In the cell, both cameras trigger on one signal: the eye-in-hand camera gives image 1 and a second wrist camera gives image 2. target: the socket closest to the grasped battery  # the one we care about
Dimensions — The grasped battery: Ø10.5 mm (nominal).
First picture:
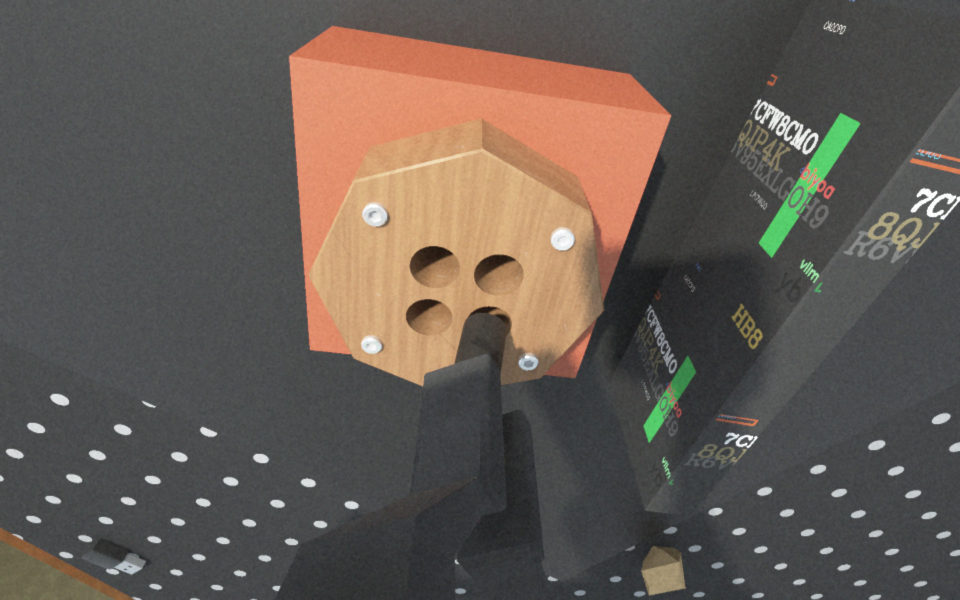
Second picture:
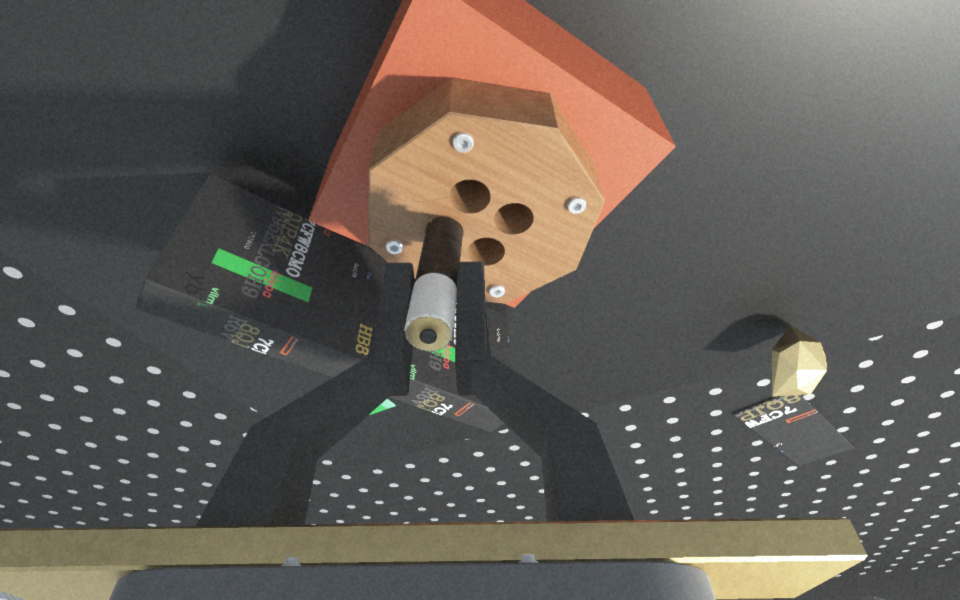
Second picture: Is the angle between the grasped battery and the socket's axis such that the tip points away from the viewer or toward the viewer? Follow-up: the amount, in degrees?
away, 10°
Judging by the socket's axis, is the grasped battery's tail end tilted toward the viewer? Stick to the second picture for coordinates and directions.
yes
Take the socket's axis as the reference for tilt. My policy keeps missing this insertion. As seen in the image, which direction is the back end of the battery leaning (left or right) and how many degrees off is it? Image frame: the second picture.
Left, 3 degrees
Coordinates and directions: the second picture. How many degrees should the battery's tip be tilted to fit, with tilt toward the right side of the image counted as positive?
-3°
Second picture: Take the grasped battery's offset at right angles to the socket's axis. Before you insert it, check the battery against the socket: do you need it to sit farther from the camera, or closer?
Farther
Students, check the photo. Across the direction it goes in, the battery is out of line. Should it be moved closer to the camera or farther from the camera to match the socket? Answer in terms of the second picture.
Farther
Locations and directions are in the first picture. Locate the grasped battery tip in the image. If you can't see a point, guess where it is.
x=485, y=327
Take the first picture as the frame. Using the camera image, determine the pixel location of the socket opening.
x=488, y=324
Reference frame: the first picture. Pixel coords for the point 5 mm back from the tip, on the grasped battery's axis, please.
x=482, y=343
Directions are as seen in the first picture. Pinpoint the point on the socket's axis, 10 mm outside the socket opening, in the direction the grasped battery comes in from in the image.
x=489, y=353
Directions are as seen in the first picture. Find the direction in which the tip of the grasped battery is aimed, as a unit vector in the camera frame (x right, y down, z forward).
[0.15, -0.67, 0.73]
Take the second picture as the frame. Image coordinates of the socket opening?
x=444, y=232
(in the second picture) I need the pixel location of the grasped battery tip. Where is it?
x=444, y=232
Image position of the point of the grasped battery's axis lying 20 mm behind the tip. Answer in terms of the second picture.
x=438, y=271
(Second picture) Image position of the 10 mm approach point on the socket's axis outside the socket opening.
x=442, y=256
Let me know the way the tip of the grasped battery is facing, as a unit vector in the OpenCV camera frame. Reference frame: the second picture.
[0.02, -0.60, 0.80]
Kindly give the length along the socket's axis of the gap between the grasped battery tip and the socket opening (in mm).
1.0 mm
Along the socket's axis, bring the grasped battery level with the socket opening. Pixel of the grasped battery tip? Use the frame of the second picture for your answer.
x=444, y=230
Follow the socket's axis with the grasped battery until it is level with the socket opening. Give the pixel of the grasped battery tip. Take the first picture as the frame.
x=485, y=325
